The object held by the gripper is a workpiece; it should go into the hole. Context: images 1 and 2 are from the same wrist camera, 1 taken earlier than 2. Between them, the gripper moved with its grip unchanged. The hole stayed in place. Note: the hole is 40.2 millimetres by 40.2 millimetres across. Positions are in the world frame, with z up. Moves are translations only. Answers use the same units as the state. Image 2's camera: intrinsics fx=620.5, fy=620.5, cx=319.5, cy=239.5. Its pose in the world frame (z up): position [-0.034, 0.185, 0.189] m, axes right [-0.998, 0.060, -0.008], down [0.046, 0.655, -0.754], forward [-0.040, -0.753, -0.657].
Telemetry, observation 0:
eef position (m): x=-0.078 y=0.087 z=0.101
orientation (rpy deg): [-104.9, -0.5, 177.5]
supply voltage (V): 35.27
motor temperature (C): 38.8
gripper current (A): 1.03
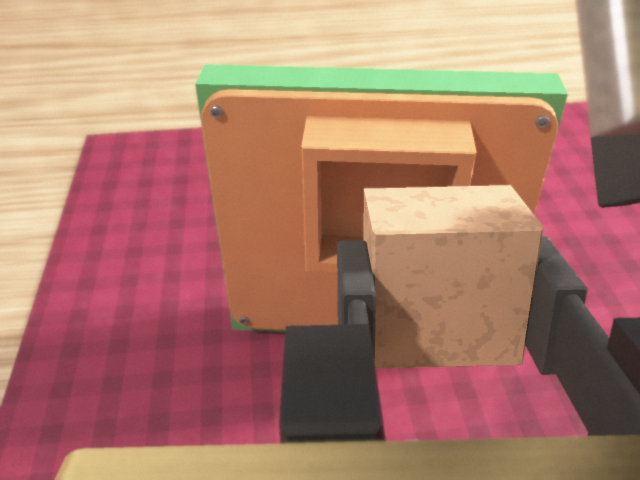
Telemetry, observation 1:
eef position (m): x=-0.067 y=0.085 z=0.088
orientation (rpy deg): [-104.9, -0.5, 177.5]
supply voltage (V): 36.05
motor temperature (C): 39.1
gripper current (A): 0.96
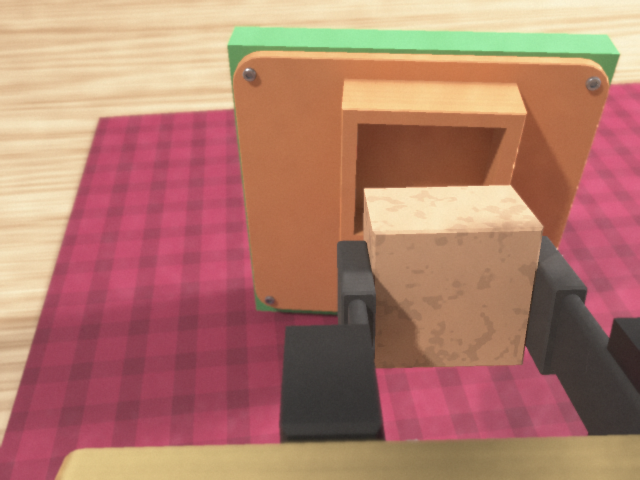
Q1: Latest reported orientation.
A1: [-104.9, -0.5, 177.5]
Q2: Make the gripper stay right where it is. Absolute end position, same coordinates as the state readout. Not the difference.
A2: x=-0.067 y=0.085 z=0.088
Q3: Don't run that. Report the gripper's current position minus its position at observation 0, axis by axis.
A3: x=0.011 y=-0.002 z=-0.013
